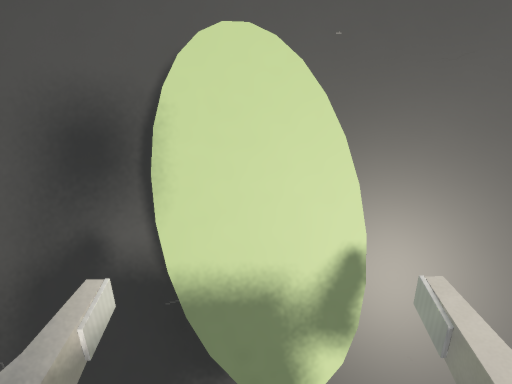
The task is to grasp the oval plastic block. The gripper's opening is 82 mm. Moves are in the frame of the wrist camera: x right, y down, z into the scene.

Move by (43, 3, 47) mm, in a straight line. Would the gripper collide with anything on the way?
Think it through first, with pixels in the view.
Path of the gripper's tip: (263, 290) to (372, 269)
Height above the table: 69 mm to 22 mm
After 41 mm, a finger hits the oval plastic block at (222, 287).
Answer: Yes

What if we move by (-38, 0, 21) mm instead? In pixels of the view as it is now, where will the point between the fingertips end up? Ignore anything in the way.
(146, 276)

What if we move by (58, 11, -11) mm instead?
(500, 347)
